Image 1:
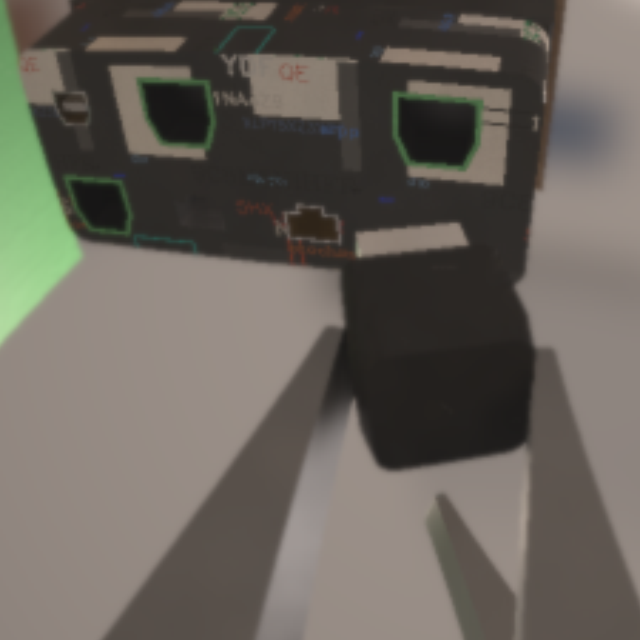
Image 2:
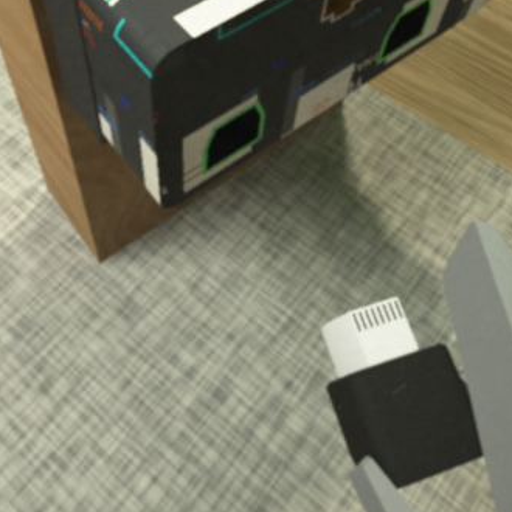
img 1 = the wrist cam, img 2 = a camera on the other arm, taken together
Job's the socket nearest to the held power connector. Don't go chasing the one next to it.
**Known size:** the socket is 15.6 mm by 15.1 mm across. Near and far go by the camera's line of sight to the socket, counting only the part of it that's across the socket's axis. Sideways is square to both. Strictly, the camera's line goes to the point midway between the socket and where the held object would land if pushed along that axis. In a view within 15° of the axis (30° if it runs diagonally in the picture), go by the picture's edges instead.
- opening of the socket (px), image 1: (436, 133)
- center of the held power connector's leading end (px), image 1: (408, 269)
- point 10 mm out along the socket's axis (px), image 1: (428, 161)
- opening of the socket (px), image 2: (234, 136)
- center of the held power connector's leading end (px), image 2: (362, 311)
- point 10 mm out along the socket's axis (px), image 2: (261, 166)
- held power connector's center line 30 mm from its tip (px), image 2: (424, 469)
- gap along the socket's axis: 46 mm
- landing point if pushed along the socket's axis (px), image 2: (224, 156)
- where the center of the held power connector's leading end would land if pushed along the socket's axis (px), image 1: (450, 107)
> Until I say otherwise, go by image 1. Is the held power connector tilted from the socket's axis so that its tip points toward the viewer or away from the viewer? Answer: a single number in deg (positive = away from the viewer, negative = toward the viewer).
15
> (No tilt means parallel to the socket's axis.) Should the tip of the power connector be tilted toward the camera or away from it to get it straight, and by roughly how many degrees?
Toward the camera, 15°
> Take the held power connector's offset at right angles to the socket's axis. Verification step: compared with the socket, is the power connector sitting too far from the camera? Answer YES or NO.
NO
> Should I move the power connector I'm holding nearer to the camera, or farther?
I should move it farther.
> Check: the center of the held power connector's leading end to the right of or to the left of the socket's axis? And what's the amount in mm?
right, 1 mm
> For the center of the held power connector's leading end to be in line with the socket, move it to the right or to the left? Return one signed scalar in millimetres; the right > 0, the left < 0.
-1
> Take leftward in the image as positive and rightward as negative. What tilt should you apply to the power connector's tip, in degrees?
-16°
